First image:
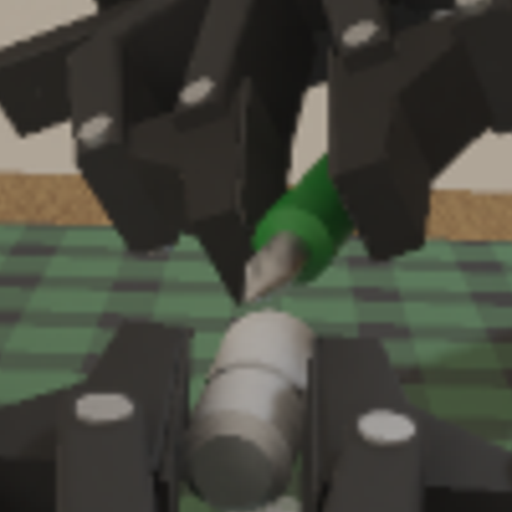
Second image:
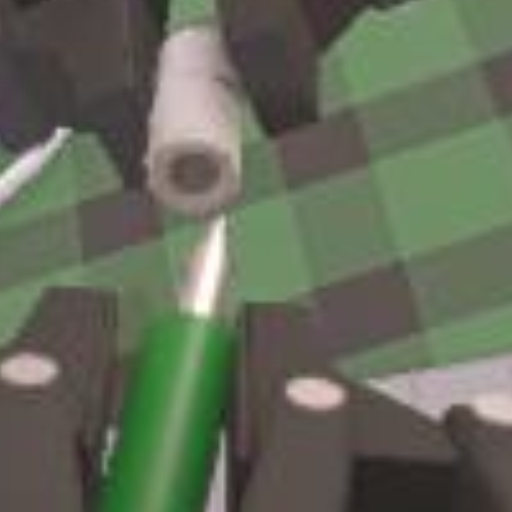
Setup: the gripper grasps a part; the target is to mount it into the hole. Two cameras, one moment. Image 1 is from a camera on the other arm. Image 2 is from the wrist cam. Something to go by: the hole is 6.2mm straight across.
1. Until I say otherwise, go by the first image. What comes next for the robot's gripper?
Swing the part's back end 8.1° left, pivoting on its tip. Shift the part 4.6 mm right. Then slide it straight in.
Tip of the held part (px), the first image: (246, 301)
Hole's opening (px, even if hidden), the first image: (272, 355)
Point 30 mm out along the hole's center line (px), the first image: (309, 250)
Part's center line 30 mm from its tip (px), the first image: (318, 215)
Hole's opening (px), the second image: (192, 178)
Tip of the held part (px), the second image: (221, 217)
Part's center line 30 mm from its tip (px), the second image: (167, 442)
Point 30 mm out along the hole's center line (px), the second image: (176, 375)
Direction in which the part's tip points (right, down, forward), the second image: [0.17, -0.69, 0.71]
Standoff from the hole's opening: 9.8 mm
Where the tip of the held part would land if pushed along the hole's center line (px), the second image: (224, 159)
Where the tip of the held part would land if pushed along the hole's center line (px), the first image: (230, 338)
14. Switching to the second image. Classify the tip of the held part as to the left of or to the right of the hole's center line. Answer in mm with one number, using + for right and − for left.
3.5
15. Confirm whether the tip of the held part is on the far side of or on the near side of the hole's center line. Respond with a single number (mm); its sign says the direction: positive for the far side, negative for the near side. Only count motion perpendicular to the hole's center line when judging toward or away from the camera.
-3.1
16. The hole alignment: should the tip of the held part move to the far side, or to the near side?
Far side
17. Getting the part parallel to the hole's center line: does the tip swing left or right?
Left
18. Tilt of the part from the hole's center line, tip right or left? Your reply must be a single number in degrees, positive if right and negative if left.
7.3
